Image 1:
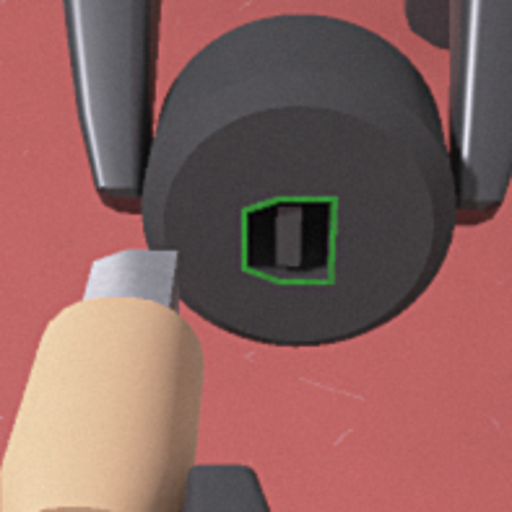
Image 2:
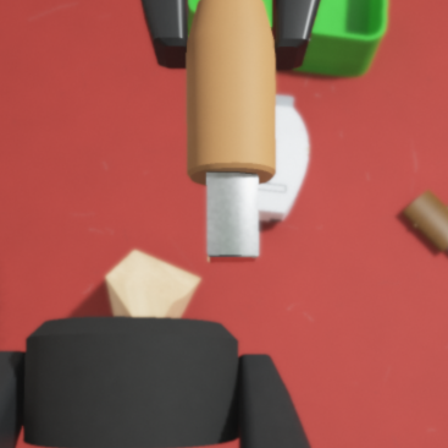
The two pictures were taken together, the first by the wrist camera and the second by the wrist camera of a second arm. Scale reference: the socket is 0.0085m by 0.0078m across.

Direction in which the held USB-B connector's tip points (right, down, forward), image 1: [0.02, -0.54, 0.84]
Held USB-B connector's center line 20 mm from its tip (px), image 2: [231, 123]
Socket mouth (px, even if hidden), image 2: [141, 325]
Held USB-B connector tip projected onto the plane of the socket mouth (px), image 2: [232, 324]
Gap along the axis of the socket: 10 mm
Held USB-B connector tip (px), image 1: [137, 289]
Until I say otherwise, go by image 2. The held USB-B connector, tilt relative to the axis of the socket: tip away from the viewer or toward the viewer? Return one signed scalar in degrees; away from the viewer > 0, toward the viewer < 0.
4
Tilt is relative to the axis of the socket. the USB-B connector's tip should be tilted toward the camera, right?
yes
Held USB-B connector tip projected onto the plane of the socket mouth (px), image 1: [148, 235]
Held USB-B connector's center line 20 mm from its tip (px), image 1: [111, 415]
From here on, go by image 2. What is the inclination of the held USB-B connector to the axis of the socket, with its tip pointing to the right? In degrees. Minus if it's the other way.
1
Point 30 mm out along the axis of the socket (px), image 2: [144, 124]
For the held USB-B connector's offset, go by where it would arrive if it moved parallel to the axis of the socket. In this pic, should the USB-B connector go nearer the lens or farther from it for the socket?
Farther
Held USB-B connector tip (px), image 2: [232, 259]
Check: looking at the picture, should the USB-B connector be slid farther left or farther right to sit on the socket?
Farther left
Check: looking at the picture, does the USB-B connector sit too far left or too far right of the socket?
Too far right
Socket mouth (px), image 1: [288, 240]
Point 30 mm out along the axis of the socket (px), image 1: [284, 442]
